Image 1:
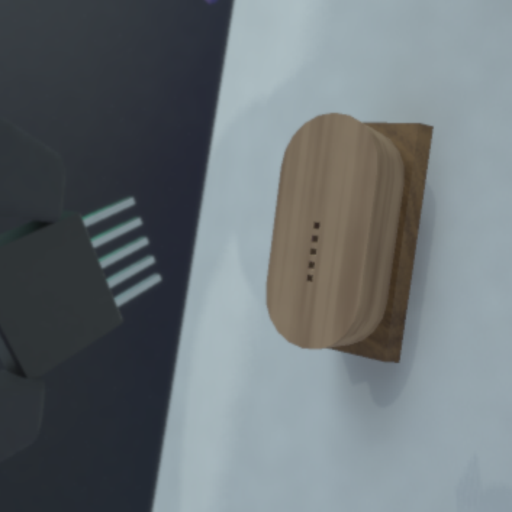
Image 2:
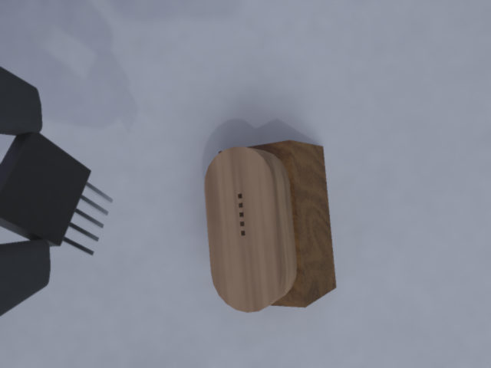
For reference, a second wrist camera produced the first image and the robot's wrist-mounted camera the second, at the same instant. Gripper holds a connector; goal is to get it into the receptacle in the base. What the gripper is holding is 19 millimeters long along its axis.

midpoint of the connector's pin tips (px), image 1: (145, 239)
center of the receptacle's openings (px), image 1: (313, 252)
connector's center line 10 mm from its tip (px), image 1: (73, 278)
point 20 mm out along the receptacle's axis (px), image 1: (245, 243)
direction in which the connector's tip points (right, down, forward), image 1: [0.53, -0.48, 0.70]
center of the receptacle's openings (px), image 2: (241, 214)
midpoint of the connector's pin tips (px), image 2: (101, 226)
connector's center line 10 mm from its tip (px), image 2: (57, 200)
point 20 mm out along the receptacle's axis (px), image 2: (198, 220)
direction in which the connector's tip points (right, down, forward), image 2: [0.42, 0.50, 0.76]
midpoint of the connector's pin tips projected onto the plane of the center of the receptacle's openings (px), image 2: (227, 211)
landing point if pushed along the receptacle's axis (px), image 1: (331, 260)
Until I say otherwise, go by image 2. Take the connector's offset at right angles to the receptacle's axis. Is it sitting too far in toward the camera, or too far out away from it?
Too far out away from it
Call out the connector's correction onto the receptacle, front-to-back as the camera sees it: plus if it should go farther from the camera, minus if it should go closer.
-4.2 mm
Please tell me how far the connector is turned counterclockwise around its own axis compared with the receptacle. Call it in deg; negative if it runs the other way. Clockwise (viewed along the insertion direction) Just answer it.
0
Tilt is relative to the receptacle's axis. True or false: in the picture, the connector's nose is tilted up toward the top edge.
False
